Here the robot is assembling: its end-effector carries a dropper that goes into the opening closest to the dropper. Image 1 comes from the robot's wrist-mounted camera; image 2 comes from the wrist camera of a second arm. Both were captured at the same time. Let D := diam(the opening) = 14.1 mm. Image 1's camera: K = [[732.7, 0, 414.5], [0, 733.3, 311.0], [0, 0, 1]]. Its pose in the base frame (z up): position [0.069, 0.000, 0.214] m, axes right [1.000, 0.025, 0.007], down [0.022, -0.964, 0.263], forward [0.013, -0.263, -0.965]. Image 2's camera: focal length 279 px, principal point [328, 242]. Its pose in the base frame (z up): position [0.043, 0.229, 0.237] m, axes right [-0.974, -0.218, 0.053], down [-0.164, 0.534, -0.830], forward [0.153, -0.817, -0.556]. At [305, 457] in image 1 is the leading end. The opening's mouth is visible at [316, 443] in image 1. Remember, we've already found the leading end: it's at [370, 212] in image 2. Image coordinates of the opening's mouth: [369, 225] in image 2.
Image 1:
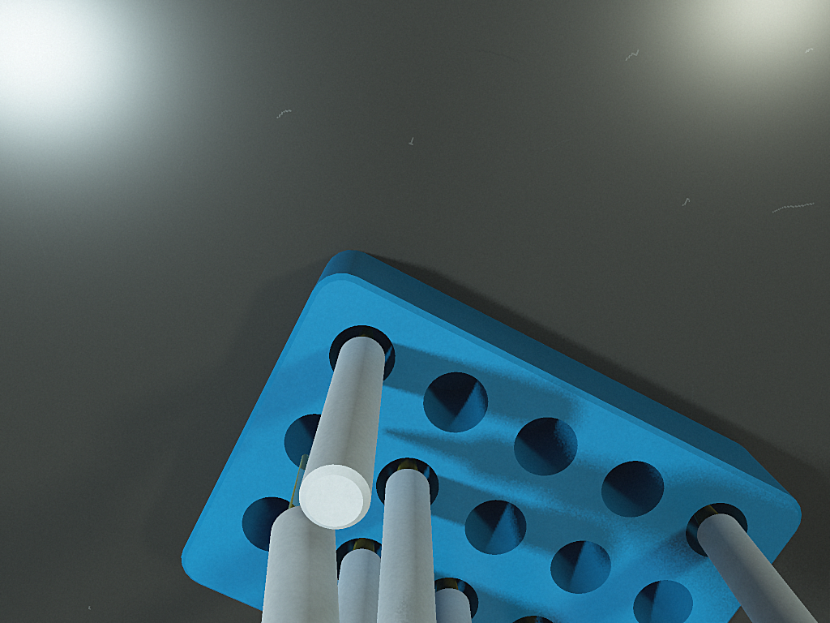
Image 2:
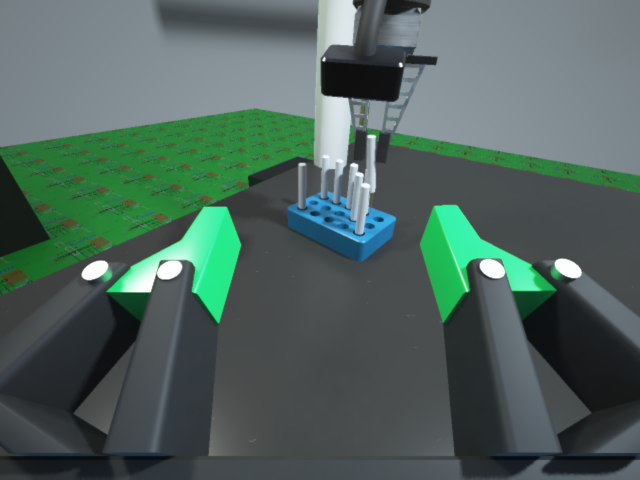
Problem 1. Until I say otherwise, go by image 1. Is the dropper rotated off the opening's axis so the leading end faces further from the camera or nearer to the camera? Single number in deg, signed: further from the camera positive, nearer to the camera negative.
2
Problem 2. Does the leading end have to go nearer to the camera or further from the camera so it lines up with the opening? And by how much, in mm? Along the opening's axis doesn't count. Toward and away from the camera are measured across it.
further, 8 mm
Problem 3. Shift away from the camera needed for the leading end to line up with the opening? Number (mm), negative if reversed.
8
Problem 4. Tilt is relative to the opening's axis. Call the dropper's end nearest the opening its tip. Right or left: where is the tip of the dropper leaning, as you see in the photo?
left
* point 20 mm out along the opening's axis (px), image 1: [303, 488]
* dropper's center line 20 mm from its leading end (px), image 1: [303, 512]
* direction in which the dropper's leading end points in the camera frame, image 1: [-0.13, -0.26, 0.96]
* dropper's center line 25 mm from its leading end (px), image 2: [370, 192]
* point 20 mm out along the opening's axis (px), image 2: [371, 211]
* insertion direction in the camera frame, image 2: [-0.05, 0.83, 0.56]
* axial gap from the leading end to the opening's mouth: 22 mm
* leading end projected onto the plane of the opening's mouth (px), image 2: [367, 228]
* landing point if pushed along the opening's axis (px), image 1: [319, 410]
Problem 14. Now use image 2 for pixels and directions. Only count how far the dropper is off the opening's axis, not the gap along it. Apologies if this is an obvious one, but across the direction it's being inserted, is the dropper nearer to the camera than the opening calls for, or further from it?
nearer
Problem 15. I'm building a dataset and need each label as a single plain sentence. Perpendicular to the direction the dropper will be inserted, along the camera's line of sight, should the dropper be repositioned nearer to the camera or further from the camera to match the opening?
It should be repositioned further from the camera.
